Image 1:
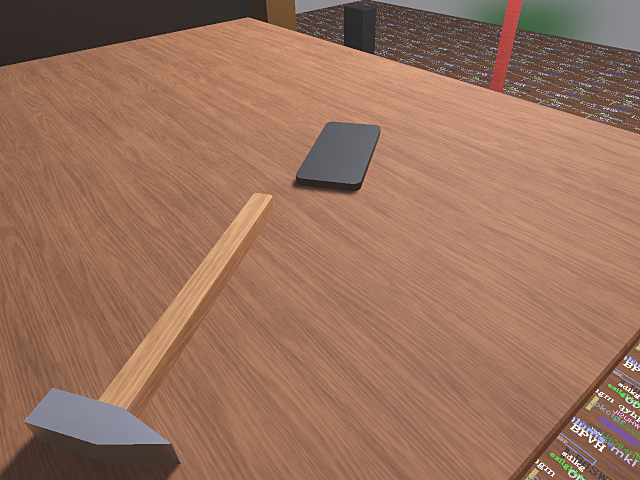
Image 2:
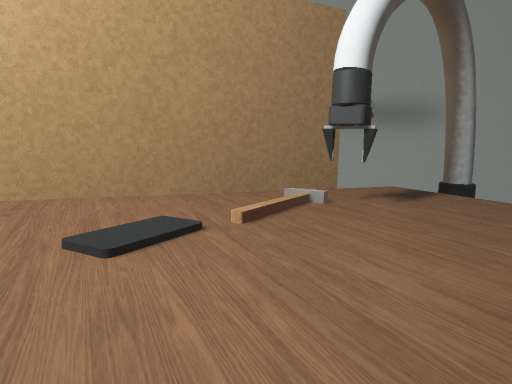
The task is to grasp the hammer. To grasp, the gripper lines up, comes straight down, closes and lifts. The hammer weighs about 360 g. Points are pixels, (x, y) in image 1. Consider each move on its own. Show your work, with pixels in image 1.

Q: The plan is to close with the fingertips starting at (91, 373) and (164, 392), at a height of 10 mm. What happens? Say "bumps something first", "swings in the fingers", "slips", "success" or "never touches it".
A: Way in: clear.
The fingers overlap it by 8 mm from their tips.
Width at the pads: 20 mm
Once gripped, the pads press on it head-on.
Weight: about 360 g
Center of mass: (118, 400), 13 mm horizontally from the middle of where it's gripped
The pads can hold that.
Answer: success

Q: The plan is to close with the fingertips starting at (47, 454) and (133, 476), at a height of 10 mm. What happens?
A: Way in: clear.
Between the pads: nothing. They close 4 mm to the side of it.
Answer: The fingers miss it, and close on air.

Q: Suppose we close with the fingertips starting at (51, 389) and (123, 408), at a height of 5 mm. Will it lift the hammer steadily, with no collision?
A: Way in: a finger hits the hammer at (115, 400).
Answer: No.

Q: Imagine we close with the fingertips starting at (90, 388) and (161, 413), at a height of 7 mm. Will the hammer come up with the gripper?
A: Way in: clear.
The fingers overlap it by 11 mm from their tips.
Width at the pads: 20 mm
Once gripped, the pads press on it head-on.
Weight: about 360 g
Center of mass: (118, 400), 4 mm horizontally from the middle of where it's gripped
The pads can hold that.
Answer: Yes.

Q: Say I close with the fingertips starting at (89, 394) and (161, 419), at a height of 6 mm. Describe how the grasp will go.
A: Way in: clear.
The fingers overlap it by 11 mm from their tips.
Width at the pads: 20 mm
Once gripped, the pads press on it head-on.
Weight: about 360 g
Center of mass: (118, 400), 1 mm horizontally from the middle of where it's gripped
The pads can hold that.
Answer: It's held firmly, and lifts cleanly.
